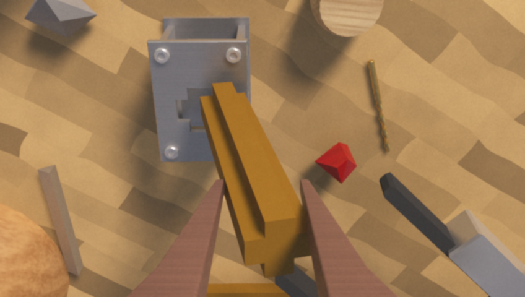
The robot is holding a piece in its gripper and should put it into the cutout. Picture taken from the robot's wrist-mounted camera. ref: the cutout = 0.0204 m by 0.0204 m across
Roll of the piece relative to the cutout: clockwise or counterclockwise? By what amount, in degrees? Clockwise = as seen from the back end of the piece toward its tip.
0°

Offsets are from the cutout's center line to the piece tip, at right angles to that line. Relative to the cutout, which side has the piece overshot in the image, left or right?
Right

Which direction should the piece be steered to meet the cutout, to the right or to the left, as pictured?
It should be steered to the left.

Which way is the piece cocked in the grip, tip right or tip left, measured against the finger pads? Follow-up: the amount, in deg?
13° left

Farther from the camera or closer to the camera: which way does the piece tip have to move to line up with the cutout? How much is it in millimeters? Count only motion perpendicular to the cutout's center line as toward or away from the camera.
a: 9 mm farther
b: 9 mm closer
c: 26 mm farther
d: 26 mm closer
a
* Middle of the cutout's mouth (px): [200, 110]
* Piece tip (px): [222, 103]
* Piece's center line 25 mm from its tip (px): [233, 131]
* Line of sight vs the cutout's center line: 25°
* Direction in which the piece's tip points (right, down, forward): [-0.22, -0.47, 0.85]
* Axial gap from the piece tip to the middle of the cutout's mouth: 8 mm
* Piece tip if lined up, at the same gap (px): [198, 118]
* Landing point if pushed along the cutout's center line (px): [223, 95]
